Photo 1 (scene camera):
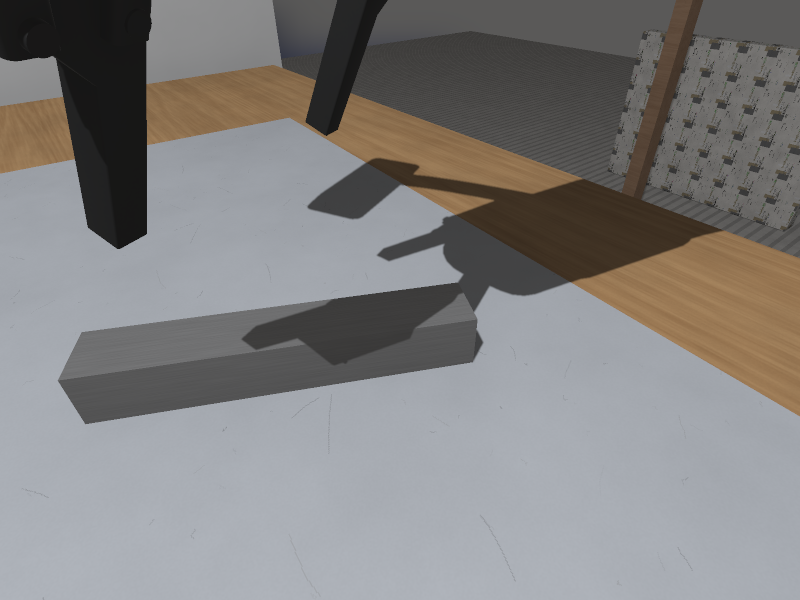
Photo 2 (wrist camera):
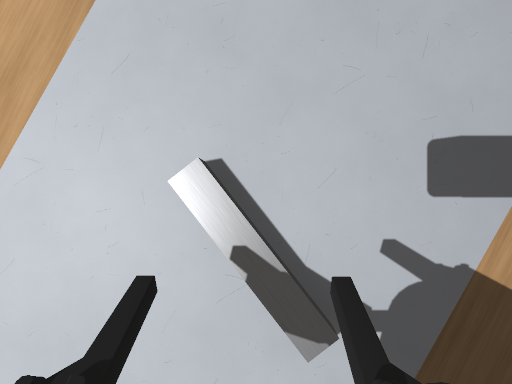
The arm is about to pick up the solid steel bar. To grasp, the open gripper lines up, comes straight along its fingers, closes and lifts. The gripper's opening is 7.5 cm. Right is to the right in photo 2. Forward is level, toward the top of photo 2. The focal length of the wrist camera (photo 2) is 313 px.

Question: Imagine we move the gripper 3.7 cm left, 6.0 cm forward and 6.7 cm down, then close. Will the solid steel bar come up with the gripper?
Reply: No
